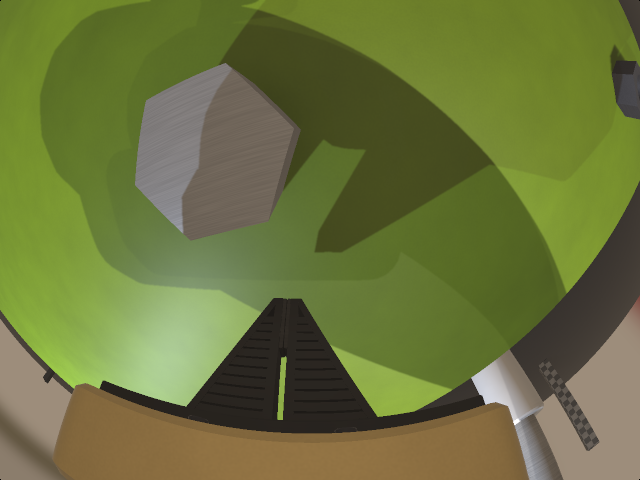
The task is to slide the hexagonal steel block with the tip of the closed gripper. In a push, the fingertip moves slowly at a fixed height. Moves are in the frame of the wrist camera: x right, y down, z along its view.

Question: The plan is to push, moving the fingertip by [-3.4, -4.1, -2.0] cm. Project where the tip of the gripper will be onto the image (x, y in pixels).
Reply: [184, 193]

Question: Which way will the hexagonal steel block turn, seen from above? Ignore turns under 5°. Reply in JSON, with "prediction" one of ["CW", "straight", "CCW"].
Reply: {"prediction": "CW"}
